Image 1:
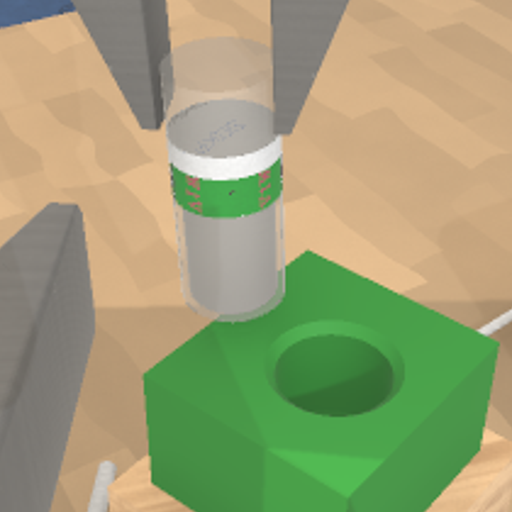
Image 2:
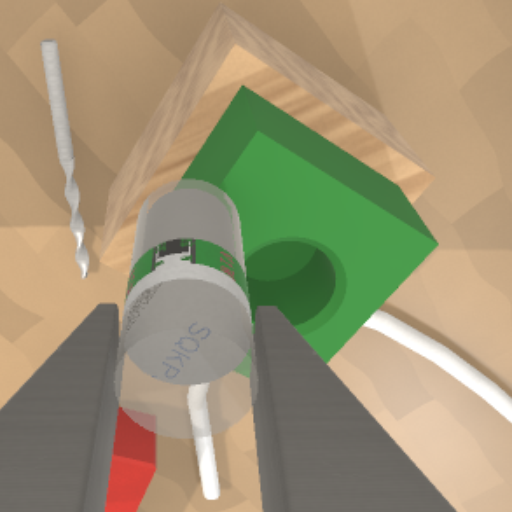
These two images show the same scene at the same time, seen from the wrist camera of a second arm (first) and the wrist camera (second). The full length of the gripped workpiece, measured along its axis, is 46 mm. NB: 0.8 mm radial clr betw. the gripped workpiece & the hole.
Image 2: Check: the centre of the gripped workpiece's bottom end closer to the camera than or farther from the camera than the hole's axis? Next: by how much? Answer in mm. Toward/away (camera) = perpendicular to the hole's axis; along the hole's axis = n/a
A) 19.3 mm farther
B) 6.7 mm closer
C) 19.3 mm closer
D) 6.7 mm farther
C
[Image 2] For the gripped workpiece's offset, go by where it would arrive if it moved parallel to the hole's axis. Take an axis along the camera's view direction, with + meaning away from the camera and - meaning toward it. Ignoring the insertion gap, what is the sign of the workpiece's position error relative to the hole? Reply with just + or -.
-
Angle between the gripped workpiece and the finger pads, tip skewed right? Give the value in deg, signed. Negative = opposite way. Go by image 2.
0
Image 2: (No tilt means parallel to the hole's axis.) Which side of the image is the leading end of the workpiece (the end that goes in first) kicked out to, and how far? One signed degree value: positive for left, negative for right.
-2°
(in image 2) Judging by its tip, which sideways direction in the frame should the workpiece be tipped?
Left
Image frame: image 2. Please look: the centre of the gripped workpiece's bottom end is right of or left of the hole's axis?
left
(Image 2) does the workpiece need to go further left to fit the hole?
no
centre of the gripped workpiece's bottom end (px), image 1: [234, 292]
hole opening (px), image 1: [334, 366]
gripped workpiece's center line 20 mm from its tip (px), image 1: [228, 200]
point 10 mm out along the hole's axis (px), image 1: [337, 321]
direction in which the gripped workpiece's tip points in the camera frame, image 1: [0.03, 0.79, 0.61]
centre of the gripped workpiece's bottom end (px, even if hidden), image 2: [188, 224]
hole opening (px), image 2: [285, 290]
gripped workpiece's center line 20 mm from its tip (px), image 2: [187, 282]
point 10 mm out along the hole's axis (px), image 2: [293, 319]
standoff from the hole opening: 1.5 mm
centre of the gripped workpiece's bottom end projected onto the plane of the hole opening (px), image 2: [188, 221]
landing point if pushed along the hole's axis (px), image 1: [234, 298]
